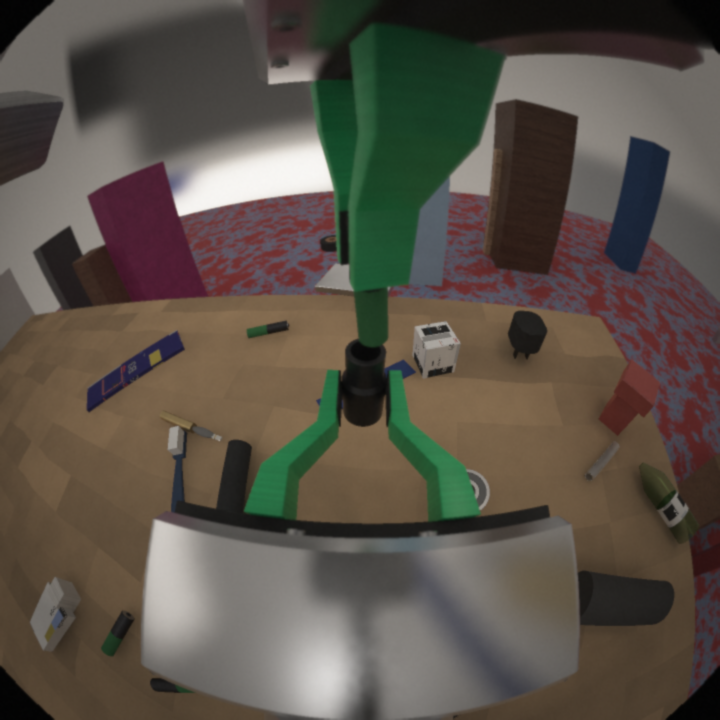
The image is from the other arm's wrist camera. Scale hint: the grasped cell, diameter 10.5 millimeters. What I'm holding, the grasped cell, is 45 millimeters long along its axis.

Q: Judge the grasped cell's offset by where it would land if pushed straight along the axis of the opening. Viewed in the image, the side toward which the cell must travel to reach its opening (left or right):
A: Left

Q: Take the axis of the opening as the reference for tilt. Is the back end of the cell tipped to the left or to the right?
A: left

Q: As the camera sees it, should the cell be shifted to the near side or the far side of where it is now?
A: the far side

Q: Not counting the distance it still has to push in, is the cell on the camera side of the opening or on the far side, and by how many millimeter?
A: On the camera side, 0.8 mm.

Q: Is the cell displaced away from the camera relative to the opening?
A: No
